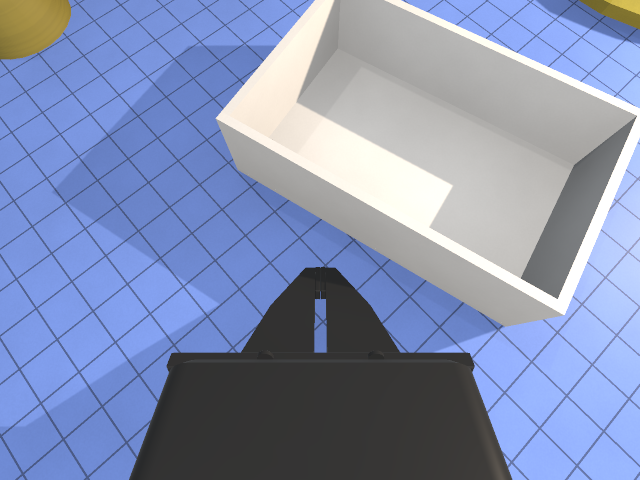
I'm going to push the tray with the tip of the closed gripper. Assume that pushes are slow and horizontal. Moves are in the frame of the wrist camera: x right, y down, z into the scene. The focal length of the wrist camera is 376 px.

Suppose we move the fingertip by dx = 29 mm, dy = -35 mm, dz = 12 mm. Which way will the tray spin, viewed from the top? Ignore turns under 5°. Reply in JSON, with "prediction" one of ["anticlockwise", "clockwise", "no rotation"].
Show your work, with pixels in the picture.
The push goes from (320, 270) to (382, 193).
In the picture, it goes mostly up.
The center of mass is at (416, 152).
The push's line passes through the center of mass.
Pushing up, through the center of mass, slides it with almost no turn.
Answer: {"prediction": "no rotation"}
